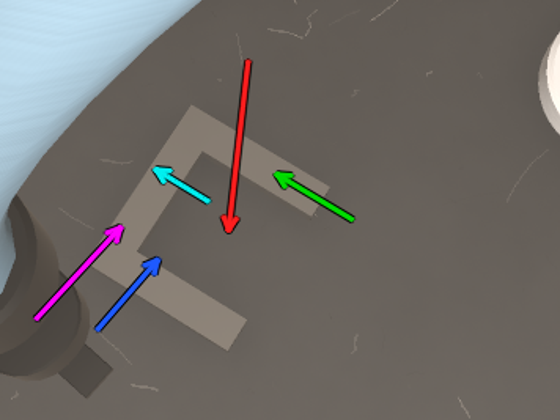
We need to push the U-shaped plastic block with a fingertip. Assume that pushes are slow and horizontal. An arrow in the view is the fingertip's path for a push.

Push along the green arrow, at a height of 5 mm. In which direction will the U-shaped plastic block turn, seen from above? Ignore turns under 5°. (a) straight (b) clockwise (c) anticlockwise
c
